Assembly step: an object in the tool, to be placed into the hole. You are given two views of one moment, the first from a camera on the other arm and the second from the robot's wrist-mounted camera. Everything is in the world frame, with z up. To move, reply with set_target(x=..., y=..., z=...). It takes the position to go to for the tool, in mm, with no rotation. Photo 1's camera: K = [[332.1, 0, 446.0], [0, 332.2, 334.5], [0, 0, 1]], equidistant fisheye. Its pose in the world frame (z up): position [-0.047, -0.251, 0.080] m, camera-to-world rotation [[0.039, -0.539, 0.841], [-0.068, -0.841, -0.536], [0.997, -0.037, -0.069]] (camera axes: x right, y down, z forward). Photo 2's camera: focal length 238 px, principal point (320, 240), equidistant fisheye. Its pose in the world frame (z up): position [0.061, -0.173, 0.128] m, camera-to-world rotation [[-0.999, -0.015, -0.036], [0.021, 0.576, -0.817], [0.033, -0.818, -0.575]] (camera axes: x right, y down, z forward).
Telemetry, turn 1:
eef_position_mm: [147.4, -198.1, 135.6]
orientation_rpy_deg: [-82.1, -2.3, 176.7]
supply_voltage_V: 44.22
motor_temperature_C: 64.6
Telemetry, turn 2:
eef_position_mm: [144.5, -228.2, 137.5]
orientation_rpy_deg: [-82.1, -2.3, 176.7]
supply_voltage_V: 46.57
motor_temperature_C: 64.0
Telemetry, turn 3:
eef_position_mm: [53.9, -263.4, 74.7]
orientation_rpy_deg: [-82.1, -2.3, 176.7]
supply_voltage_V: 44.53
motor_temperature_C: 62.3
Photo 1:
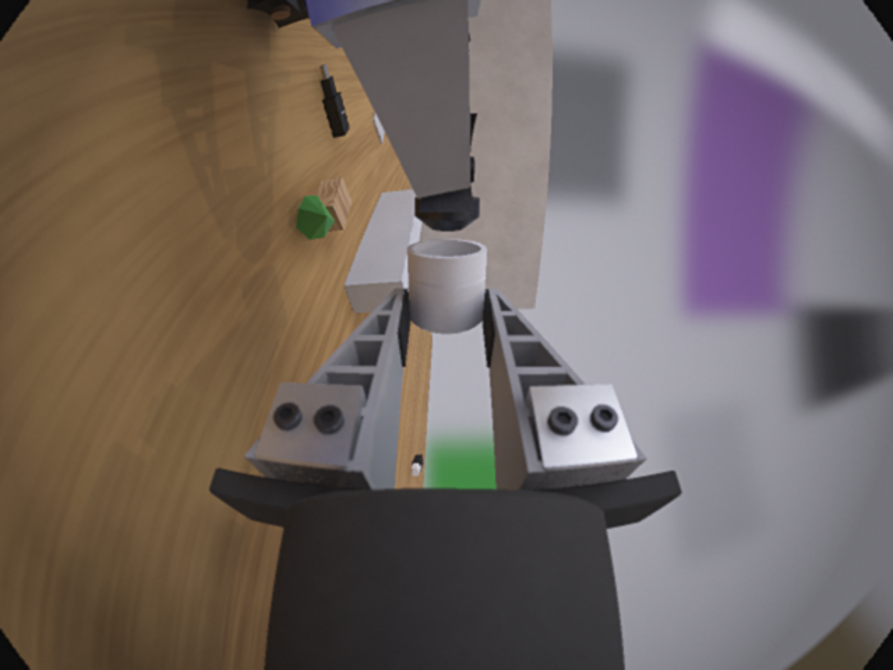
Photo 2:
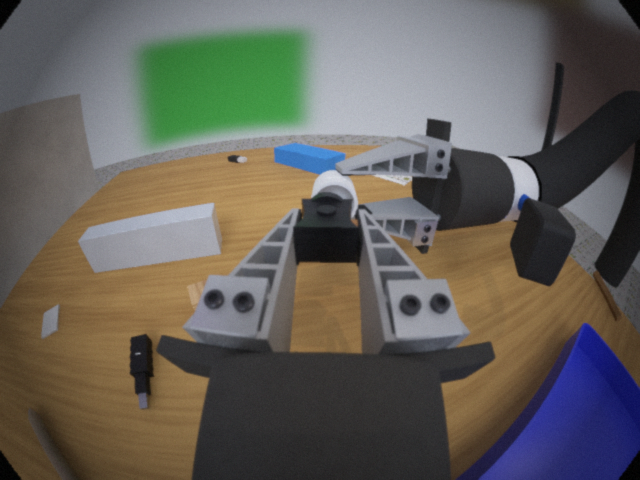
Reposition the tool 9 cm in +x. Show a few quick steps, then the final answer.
Now at [53.9, -263.4, 74.7]
Move by [90.0, 0.0, 0.0]
x: 53.9 + 90.0 = 143.9
y: -263.4 + 0.0 = -263.4
z: 74.7 + 0.0 = 74.7
So: set_target(x=143.9, y=-263.4, z=74.7)
